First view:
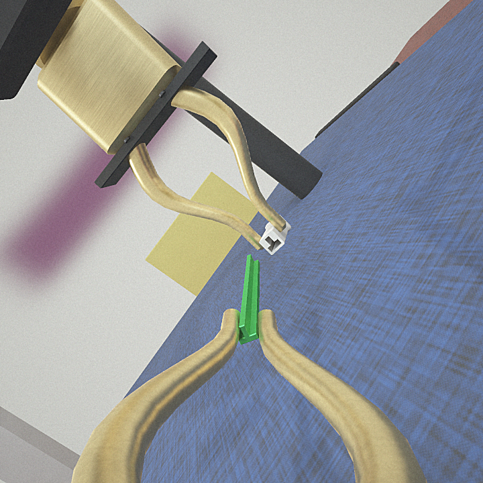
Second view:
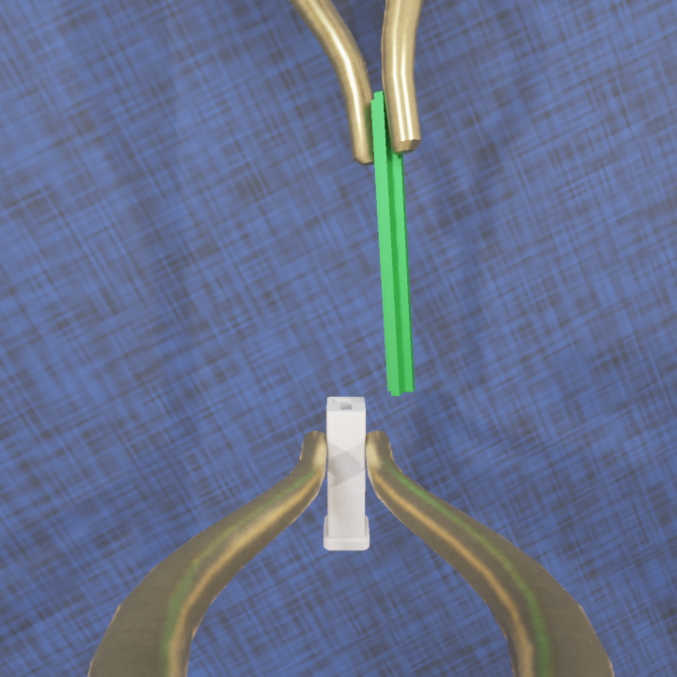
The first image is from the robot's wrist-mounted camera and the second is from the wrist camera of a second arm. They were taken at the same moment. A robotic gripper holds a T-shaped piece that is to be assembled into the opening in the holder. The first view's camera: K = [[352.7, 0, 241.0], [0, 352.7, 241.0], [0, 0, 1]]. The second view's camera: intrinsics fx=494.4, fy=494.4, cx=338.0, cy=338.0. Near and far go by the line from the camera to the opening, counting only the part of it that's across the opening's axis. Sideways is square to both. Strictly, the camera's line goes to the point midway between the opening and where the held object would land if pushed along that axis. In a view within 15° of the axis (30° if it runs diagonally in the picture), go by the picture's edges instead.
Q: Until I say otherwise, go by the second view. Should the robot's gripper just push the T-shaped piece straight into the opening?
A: Not yet. Swing the T-shaped piece's tail end 4° to the right and 7° nearer to the camera, pivoting on its tip. Roll it 22° anticlockwise, as seen from its tail end. Shift the T-shaped piece 15.5 mm to the left. Then push it straight in.
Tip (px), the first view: (251, 260)
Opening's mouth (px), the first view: (271, 242)
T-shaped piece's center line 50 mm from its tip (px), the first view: (248, 296)
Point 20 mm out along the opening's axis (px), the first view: (267, 252)
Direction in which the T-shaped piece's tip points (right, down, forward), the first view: [0.05, -0.29, 0.96]
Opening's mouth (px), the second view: (346, 403)
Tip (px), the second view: (399, 393)
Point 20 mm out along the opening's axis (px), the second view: (345, 338)
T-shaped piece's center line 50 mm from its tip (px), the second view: (389, 217)
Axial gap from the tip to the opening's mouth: 3.7 mm
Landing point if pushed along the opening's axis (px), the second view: (398, 405)
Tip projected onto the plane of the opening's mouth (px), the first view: (252, 258)
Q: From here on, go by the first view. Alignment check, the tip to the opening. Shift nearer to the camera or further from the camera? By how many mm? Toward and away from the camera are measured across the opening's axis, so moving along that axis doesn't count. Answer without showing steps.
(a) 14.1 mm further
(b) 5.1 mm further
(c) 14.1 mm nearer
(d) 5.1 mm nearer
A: c
